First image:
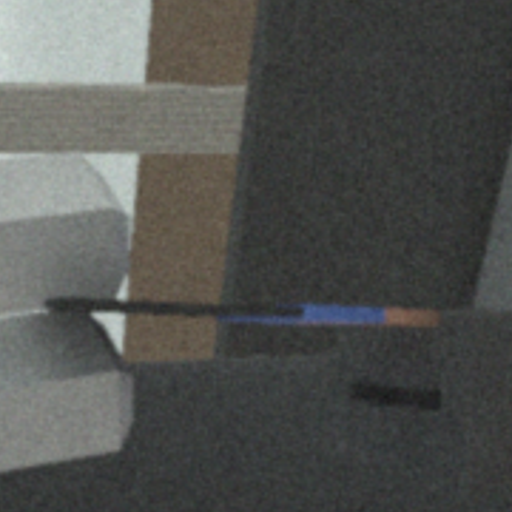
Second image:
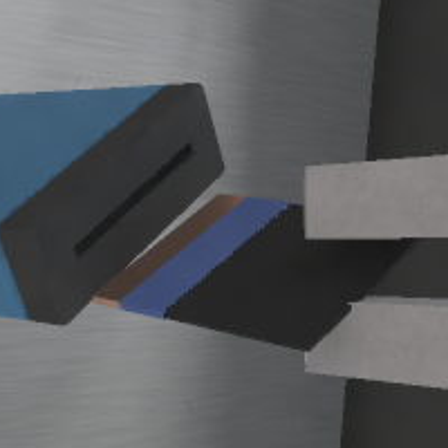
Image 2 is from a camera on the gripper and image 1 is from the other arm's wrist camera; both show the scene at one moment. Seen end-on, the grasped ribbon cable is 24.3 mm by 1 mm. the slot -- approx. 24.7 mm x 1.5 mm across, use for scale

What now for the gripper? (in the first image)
Tilt the grasped ribbon cable's tail end 6° away from the camera, pivoting on its leading end. Move the grasped ribbon cable 6.1 mm down in the image and 0.6 mm away from the camera. Then slide it straight in.
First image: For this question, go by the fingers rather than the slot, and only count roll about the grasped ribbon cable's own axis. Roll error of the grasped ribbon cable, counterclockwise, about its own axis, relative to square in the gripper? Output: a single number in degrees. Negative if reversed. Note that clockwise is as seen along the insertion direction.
29
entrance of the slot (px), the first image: (390, 396)
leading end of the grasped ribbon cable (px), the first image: (377, 318)
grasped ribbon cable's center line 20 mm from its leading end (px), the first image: (128, 307)
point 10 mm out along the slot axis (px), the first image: (267, 395)
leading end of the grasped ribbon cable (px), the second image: (158, 246)
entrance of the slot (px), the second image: (138, 197)
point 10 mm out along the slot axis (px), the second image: (213, 200)
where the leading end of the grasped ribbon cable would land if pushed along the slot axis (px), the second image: (149, 245)
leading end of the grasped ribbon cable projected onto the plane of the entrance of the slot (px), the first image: (393, 318)
